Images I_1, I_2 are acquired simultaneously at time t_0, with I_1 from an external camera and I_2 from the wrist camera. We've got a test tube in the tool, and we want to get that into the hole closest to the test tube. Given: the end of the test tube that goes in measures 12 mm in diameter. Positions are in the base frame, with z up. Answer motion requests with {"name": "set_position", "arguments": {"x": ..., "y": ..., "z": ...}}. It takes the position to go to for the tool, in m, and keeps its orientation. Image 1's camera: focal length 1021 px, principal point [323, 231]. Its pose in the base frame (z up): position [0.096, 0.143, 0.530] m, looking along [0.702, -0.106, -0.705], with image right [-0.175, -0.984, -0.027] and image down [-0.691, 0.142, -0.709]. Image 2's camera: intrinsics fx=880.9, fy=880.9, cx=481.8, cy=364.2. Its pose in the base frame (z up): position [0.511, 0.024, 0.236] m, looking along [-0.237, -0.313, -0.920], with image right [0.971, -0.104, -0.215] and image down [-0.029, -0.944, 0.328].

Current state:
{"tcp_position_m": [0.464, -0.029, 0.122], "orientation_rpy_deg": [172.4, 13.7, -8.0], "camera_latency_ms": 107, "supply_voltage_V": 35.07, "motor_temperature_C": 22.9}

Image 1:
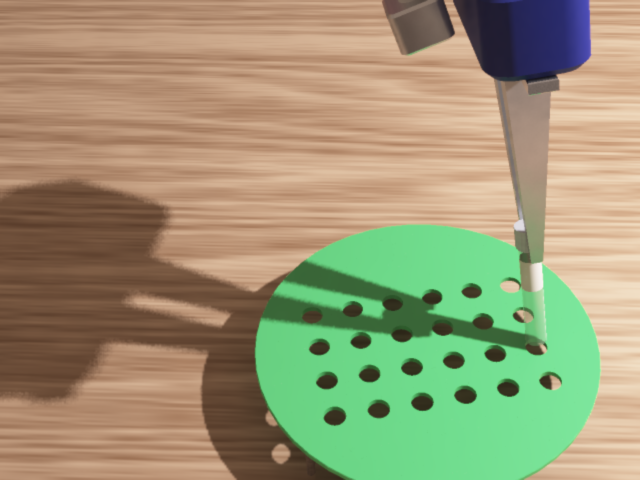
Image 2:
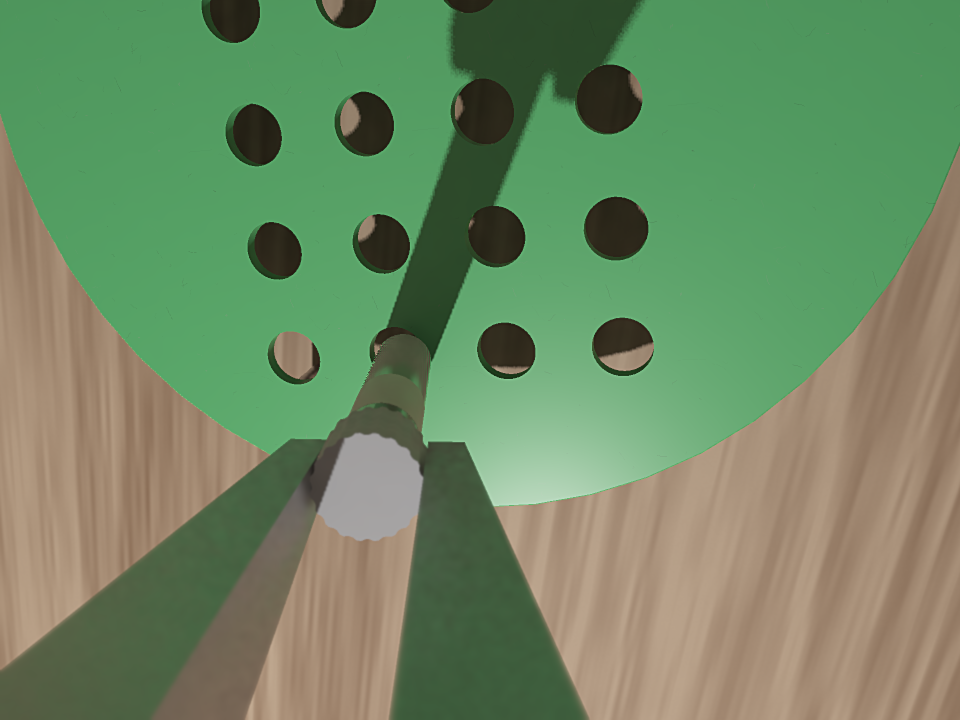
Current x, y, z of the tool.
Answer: [0.464, -0.029, 0.122]
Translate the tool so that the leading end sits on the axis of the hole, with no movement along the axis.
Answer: {"name": "set_position", "arguments": {"x": 0.461, "y": -0.029, "z": 0.122}}
